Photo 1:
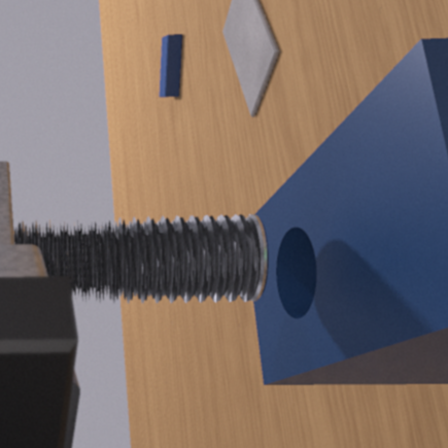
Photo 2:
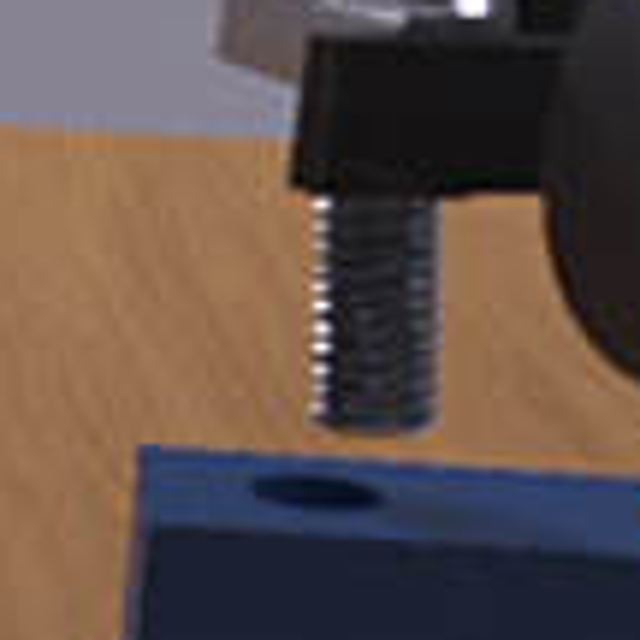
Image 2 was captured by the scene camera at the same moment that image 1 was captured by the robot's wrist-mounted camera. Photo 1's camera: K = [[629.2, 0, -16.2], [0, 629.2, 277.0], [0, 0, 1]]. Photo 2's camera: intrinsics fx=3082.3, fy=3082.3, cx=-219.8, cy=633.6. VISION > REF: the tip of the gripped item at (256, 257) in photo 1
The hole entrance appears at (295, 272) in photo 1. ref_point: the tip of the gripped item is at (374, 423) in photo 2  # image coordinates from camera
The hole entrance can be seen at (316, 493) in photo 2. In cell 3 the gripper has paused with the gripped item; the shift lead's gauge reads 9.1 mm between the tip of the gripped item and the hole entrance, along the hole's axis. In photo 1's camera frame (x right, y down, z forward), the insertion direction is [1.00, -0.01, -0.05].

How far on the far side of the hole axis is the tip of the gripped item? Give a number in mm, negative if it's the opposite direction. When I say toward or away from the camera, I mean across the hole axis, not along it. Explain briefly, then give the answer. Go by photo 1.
Photo 1: tip at (256, 257), hole at (295, 272)
Photo 2: tip at (374, 423), hole at (316, 493)
Let g be the gap along the axis, d the offset away from photo 1's camera, and s the offset downward in photo 1
s ≈ -2.8 mm
In photo 1 it looks 6.1 mm out along the axis: 0.92 g + 0.4 d = 6.1
In photo 2 it looks 6.1 mm across the axis (right is positive): -0.98 d - 0.18 s = 6.1
Solving: g = 9.1 mm, d = -5.7 mm
So: -5.7
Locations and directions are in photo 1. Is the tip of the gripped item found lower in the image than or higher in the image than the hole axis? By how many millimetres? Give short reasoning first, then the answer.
Tip at (256, 257), hole at (295, 272)
Gap along the axis ≈ 9.1 mm
Pushed straight in, it lands at (308, 256)
Its miss has a component of 15.7 px up in the image
Scale that way ≈ 5.52 px/mm
Offset = 15.7 / 5.52 = 2.8 mm
So: 2.8 mm higher
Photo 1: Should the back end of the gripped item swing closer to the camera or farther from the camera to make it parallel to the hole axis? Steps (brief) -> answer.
Tip at (256, 257)
30 mm back along its center line: (84, 261)
If it were straight, that would be at (85, 260)
The difference has a component of 1.6 px farther from the camera
At about 0.6 px/mm, that's 1.6 / 0.6 = 2.7 mm
Its back end leans asin(2.7 / 30) = 5° that way, so its tip points closer to the camera
So: closer
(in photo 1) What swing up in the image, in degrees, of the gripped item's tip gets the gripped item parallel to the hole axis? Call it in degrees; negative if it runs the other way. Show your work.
Tip at (256, 257)
30 mm back along its center line: (84, 261)
If it were straight, that would be at (85, 260)
The difference has a component of 0.6 px down in the image
At about 5.5 px/mm, that's 0.6 / 5.5 = 0.1 mm
Its back end leans asin(0.1 / 30) = 0° that way
So: 0
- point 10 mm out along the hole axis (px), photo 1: (240, 273)
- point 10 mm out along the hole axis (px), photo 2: (325, 415)
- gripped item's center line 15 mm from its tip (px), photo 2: (377, 304)
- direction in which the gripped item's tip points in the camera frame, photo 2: [0.03, 0.95, 0.30]
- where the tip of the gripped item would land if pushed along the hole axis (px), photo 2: (366, 494)
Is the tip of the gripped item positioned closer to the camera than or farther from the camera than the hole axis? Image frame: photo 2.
farther
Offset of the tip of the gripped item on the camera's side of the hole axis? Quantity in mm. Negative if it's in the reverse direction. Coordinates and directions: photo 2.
-1.8
